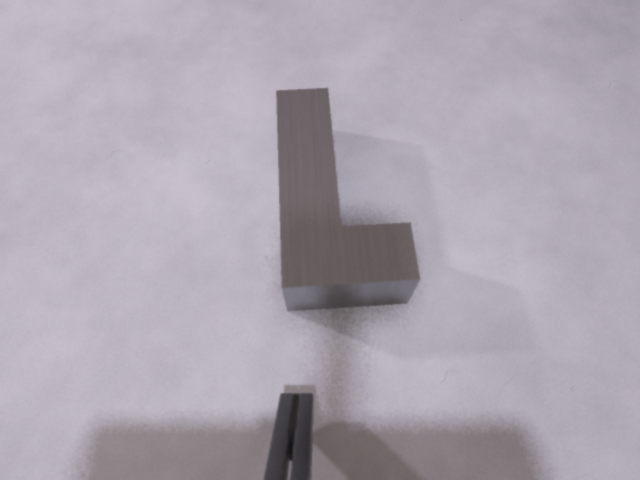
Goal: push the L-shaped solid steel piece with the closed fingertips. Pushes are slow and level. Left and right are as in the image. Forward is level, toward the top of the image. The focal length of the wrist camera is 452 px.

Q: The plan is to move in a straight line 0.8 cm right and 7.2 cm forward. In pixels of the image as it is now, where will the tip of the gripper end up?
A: (318, 241)

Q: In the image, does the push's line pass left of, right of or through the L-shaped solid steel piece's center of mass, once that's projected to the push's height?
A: Through it

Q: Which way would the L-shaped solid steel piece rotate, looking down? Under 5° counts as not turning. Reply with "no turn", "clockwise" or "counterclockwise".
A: no turn
